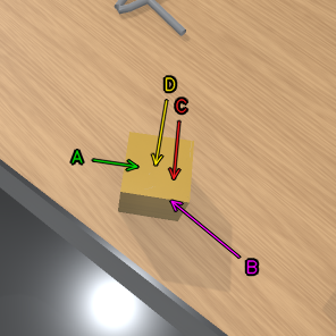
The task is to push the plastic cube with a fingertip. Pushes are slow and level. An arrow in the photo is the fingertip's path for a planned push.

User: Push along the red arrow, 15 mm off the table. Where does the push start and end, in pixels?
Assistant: From (179, 121) to (173, 178)

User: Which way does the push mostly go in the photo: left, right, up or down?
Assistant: down

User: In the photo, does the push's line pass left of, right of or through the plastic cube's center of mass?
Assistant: Right of it

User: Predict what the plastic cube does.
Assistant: It slides, and turns clockwise by about 40° (seen from above).
